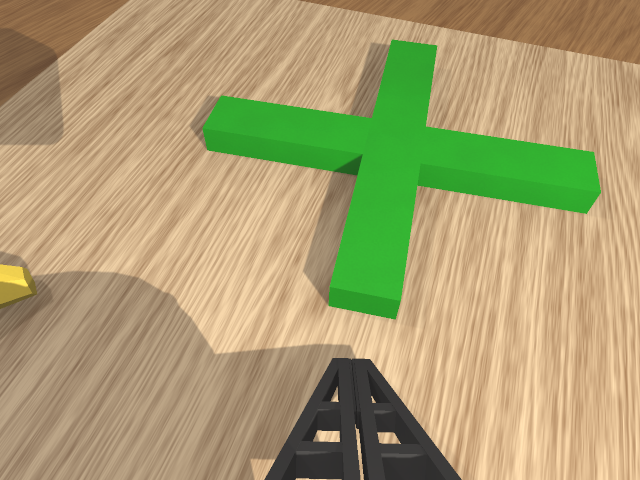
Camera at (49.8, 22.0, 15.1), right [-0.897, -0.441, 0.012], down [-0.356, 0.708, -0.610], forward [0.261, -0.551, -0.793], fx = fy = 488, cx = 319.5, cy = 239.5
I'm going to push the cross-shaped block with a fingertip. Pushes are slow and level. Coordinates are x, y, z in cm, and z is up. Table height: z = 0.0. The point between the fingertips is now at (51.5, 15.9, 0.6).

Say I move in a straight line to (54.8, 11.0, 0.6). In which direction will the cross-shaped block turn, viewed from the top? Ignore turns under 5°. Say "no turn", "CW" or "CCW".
CW
